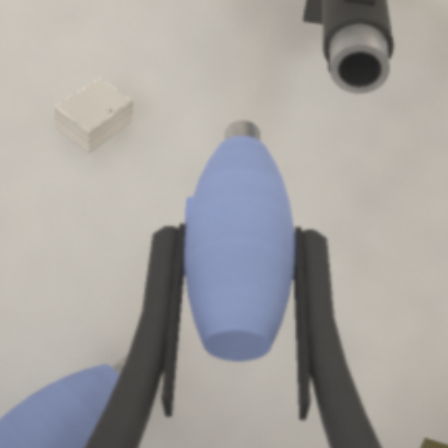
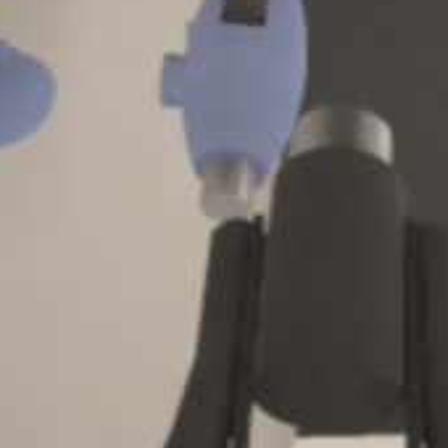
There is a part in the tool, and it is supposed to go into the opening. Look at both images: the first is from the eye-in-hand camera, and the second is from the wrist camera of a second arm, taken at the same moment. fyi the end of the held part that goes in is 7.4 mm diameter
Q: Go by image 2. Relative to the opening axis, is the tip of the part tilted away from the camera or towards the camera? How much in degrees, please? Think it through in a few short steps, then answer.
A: Tip at (225, 209)
30 mm back along its center line: (246, 54)
If it were straight, that would be at (248, 66)
The difference has a component of 12.5 px towards the camera
At about 4.57 px/mm, that's 12.5 / 4.57 = 2.7 mm
Its back end leans asin(2.7 / 30) = 5° that way, so its tip points away from the camera
=> away, 5 degrees
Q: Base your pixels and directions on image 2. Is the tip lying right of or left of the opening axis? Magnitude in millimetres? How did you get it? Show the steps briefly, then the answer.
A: Tip at (225, 209), opening at (340, 141)
Gap along the axis ≈ 5.9 mm
Pushed straight in, it lands at (220, 242)
Its miss has a component of 108.3 px left
Scale that way ≈ 7.8 px/mm
Offset = 108.3 / 7.8 = 13.9 mm
=> left, 13.9 mm
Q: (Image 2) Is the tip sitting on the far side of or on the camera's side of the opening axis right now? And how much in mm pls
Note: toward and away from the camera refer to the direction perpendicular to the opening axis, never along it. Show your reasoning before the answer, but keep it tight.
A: Image 2: tip at (225, 209), opening at (340, 141)
Image 1: tip at (242, 132), opening at (359, 69)
Let g be the gap along the axis, d the offset away from image 2's camera, and s the offset to the right in image 2
s ≈ -13.9 mm
In image 2 it looks -10.7 mm out along the axis: 0.73 g - 0.68 d - 0.05 s = -10.7
In image 1 it looks -25.0 mm across the axis (right is positive): -0.99 d + 0.17 s = -25.0
Solving: g = 5.7 mm, d = 22.9 mm
=> far side, 22.9 mm
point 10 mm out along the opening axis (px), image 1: (361, 100)
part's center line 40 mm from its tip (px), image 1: (238, 295)
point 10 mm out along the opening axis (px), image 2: (344, 84)
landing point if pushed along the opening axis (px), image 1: (245, 114)
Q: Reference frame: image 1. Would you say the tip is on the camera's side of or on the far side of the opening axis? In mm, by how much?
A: far side, 13.6 mm
